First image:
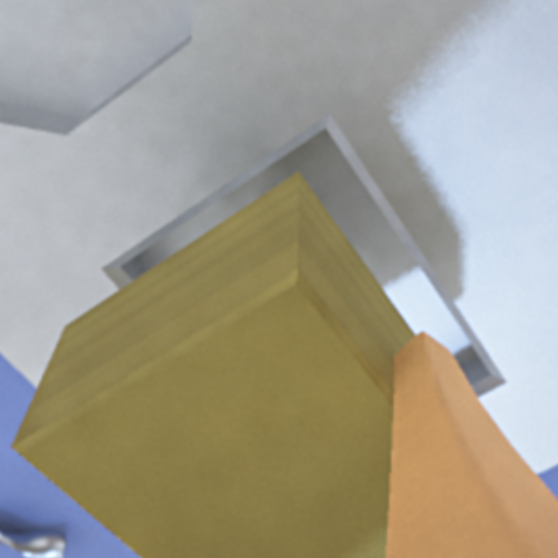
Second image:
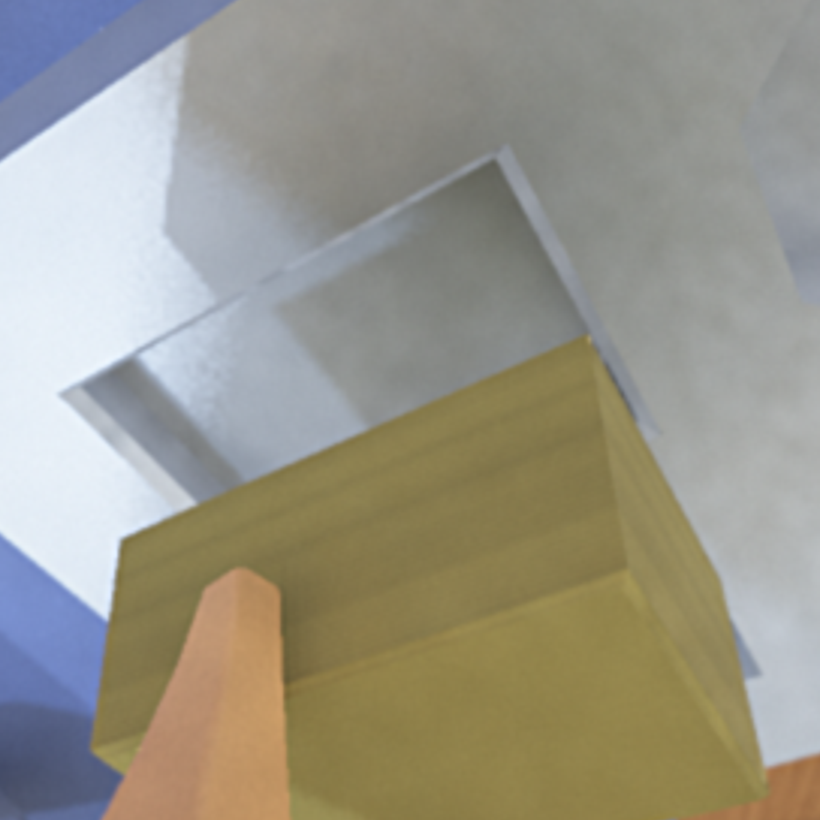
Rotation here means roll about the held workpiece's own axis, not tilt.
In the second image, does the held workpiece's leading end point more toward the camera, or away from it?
Away
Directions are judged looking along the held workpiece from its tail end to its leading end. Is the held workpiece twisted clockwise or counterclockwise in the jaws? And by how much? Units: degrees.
Clockwise, 15°
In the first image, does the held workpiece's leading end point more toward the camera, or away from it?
Away
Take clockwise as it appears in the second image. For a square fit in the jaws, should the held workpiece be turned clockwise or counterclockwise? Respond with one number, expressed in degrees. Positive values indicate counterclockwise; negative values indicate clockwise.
15
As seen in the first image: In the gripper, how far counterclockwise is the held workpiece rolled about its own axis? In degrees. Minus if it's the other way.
-15
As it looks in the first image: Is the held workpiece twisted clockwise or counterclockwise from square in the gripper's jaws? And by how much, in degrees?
Clockwise, 15°
